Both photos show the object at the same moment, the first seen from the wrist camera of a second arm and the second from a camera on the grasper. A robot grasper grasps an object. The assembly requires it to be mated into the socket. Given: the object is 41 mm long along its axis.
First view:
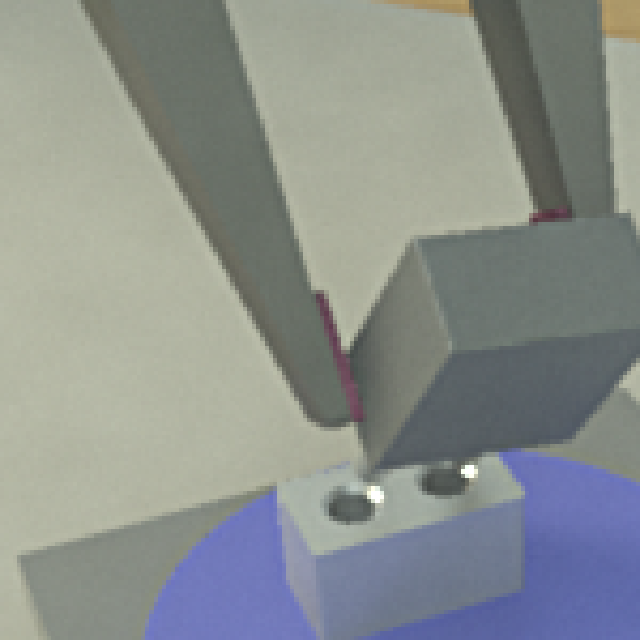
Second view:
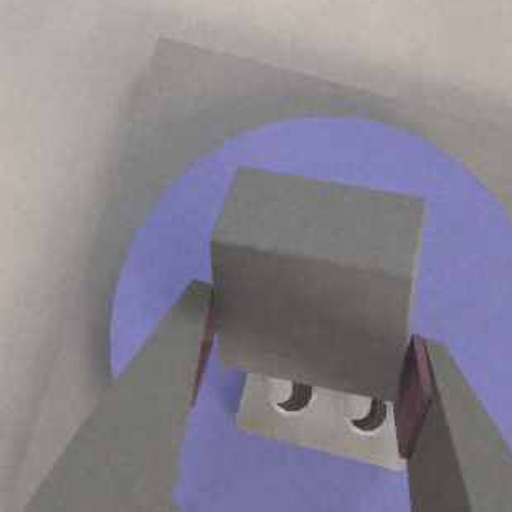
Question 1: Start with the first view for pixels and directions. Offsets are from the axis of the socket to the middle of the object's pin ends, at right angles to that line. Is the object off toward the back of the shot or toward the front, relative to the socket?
Toward the back
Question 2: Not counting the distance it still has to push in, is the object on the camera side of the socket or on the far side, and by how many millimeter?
On the far side, 0.9 mm.
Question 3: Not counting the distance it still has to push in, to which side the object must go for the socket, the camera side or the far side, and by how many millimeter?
To the camera side, 0.9 mm.
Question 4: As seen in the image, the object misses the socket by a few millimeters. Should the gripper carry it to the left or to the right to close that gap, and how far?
To the left, 2.4 mm
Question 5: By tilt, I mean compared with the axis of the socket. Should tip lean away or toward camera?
toward
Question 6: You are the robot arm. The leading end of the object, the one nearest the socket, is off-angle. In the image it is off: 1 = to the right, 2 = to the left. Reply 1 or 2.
2
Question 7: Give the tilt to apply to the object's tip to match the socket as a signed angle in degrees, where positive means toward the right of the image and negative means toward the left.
+19°
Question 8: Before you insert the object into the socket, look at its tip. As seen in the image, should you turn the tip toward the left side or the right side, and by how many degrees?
The right side, 19 degrees
